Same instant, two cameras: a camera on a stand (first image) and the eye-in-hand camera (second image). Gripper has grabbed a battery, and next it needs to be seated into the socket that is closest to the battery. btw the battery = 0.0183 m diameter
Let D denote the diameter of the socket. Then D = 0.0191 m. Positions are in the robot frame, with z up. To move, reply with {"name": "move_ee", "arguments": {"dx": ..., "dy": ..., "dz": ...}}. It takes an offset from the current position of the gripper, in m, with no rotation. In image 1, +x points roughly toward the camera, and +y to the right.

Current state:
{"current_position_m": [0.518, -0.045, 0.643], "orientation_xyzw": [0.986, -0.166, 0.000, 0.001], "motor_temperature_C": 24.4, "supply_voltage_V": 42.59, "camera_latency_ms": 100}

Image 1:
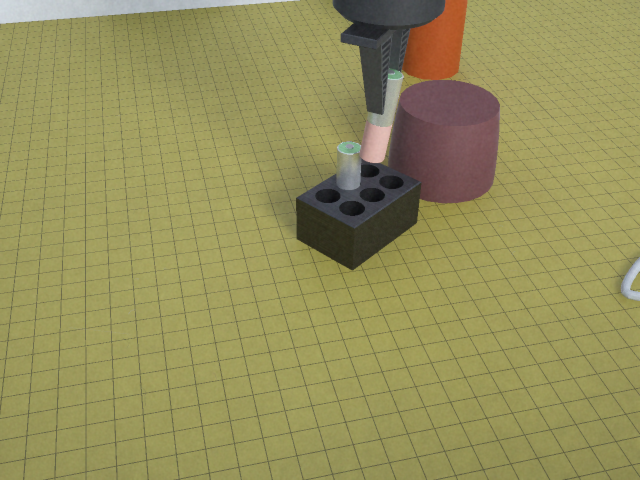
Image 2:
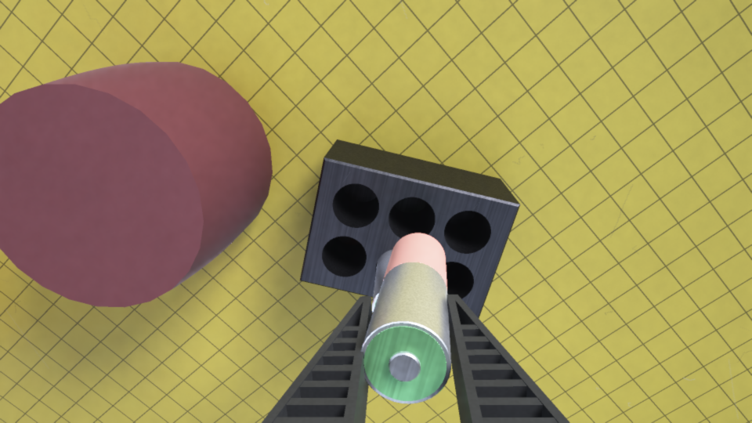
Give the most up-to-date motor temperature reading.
24.4 C
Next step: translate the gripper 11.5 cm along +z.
{"name": "move_ee", "arguments": {"dx": 0.000, "dy": 0.000, "dz": 0.115}}
